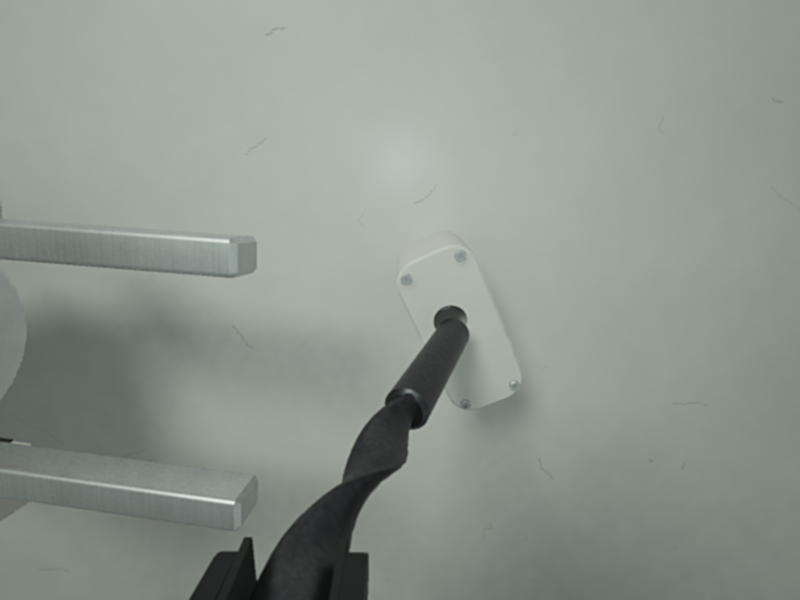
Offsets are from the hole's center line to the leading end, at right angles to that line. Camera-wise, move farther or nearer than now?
Nearer

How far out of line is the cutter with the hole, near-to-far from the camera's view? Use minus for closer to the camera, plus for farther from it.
+2.8 mm

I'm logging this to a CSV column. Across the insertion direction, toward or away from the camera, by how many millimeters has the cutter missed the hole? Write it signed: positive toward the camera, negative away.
-2.8

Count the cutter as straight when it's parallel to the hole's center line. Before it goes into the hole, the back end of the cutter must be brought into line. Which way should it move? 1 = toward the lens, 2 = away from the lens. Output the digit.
2

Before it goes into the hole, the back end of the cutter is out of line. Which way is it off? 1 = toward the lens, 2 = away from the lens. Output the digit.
1

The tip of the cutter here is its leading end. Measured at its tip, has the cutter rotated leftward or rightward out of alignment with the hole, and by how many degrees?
Rightward, 20°
